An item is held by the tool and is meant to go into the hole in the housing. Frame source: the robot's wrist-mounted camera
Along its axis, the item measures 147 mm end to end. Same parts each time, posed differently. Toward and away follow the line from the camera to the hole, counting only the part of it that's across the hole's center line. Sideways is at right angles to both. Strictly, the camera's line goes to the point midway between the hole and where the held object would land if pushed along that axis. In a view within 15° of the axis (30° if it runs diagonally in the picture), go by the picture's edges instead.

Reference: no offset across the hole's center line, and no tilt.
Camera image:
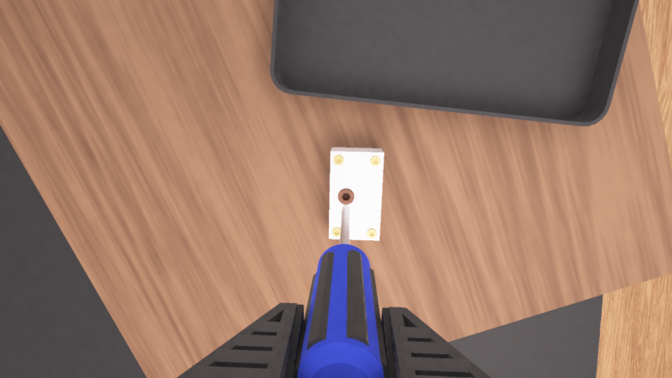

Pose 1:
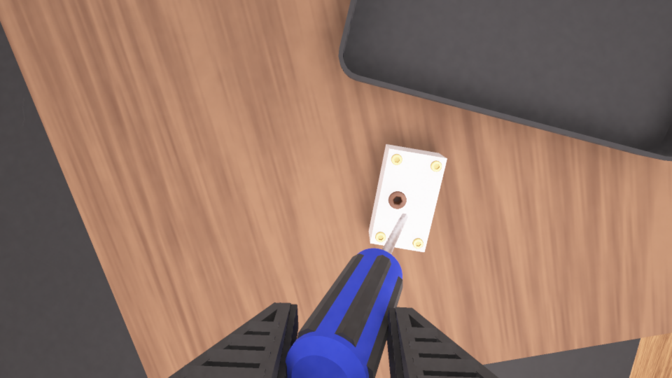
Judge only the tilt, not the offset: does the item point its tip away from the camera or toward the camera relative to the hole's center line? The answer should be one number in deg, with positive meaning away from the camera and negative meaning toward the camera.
+9
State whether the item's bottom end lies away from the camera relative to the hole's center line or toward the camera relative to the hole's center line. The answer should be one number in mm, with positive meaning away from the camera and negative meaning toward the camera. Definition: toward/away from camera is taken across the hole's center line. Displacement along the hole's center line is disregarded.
+7.7
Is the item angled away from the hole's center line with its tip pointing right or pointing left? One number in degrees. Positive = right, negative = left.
+13
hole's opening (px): (397, 200)
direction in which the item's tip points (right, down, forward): [0.30, -0.20, 0.93]

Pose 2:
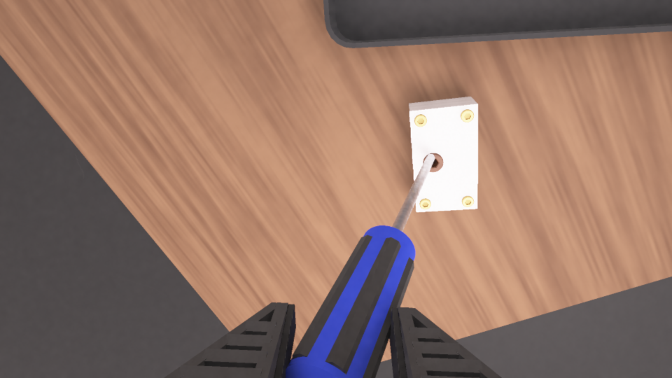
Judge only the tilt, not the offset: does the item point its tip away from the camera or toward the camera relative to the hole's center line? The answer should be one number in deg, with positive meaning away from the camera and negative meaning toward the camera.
-2
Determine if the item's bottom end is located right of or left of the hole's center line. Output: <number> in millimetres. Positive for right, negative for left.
-0.5
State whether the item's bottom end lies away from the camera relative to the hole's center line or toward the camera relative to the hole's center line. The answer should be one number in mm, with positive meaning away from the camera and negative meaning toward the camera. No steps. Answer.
-5.1
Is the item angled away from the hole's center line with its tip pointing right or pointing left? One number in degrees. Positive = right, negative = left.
+16
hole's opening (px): (433, 163)
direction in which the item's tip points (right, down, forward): [0.39, -0.48, 0.79]

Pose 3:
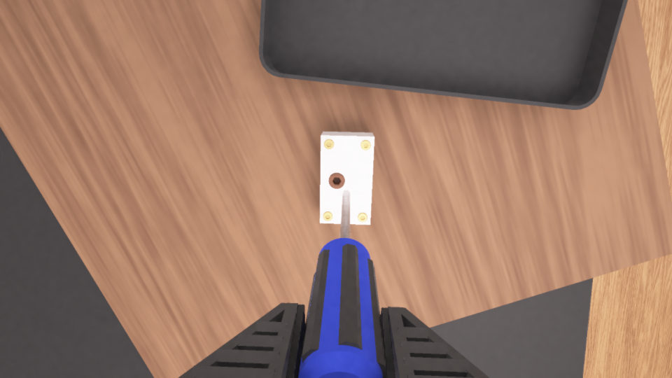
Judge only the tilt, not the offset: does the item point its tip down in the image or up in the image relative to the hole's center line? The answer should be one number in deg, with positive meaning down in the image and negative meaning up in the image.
-2
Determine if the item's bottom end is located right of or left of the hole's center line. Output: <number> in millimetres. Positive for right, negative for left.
+6.7
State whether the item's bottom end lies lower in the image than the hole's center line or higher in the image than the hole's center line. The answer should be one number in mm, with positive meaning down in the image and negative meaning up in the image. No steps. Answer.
0.0
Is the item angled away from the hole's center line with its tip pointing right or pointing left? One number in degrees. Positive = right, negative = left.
0
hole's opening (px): (336, 181)
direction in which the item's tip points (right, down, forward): [0.04, -0.31, 0.95]

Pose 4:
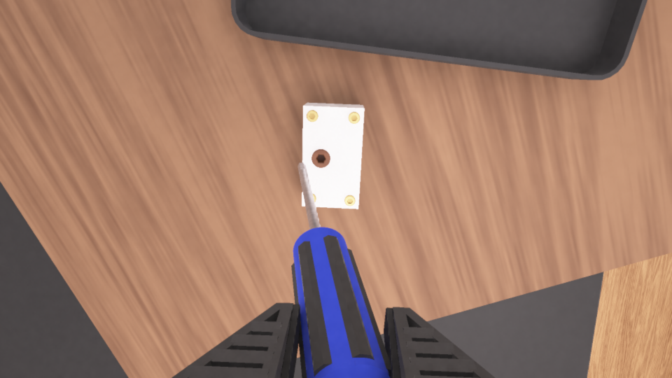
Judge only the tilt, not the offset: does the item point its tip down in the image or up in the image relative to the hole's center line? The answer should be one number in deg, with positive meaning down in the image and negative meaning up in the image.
-9
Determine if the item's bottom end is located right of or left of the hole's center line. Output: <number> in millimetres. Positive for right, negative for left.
-10.7
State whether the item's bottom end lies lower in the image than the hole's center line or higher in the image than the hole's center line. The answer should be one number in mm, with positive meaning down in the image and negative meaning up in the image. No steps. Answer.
+2.6
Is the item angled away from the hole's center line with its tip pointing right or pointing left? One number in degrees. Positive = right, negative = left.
-12
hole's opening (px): (320, 158)
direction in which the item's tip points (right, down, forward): [-0.16, -0.44, 0.88]

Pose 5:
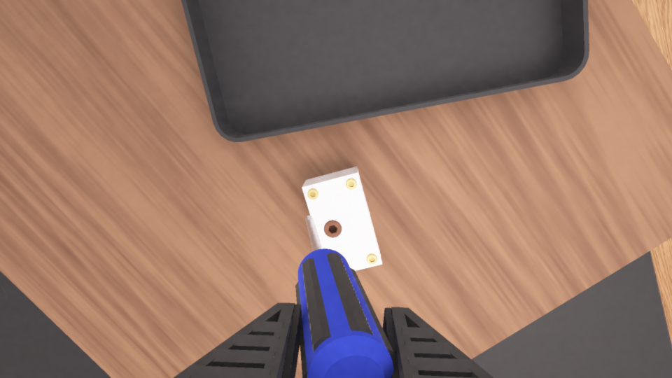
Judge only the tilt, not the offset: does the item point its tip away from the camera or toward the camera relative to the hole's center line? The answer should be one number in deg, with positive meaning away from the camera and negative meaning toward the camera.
+5
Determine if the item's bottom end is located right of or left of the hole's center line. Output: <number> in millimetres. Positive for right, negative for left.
-15.5
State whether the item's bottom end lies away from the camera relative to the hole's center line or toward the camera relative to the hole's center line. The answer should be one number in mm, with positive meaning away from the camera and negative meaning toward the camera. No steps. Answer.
-4.8
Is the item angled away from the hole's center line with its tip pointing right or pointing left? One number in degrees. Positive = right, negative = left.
-9
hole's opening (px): (332, 229)
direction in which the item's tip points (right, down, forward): [-0.14, -0.18, 0.97]

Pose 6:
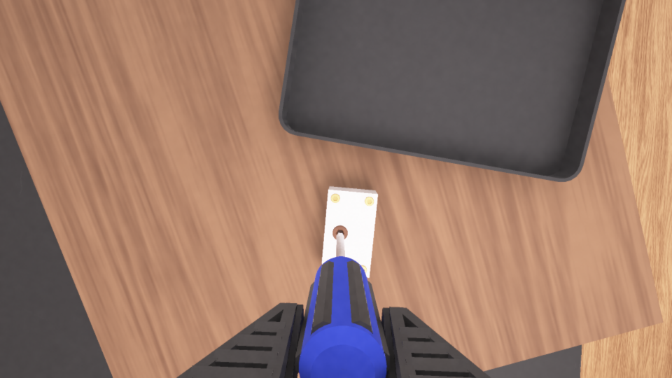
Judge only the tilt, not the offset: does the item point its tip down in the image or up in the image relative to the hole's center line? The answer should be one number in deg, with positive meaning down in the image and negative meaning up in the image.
+2
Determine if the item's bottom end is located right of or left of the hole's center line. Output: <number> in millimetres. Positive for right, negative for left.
+0.5
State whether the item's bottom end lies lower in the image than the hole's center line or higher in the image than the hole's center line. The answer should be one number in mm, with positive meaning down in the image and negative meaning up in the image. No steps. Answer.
-7.3
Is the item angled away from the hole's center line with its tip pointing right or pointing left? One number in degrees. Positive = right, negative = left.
-1
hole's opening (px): (340, 233)
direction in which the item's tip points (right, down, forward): [0.01, -0.09, 1.00]

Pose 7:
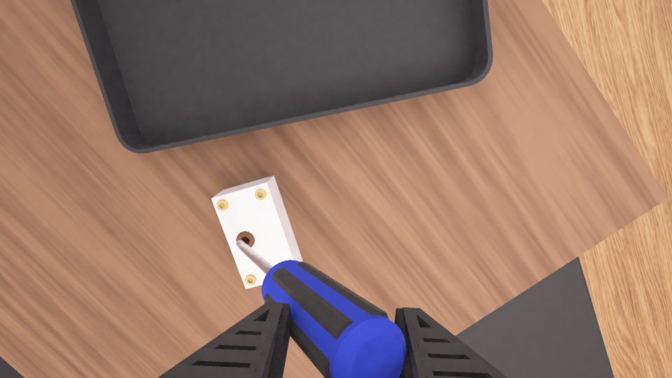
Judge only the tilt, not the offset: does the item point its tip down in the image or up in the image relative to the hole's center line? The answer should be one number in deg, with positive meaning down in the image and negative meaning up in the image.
+8
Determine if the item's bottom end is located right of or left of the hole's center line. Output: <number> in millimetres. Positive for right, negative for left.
-0.7
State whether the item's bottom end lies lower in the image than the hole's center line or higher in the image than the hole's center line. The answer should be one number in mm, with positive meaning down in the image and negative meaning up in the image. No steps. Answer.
-1.9
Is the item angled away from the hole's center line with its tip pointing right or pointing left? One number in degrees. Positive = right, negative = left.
-29
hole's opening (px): (244, 241)
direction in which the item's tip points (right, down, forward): [-0.45, -0.07, 0.89]
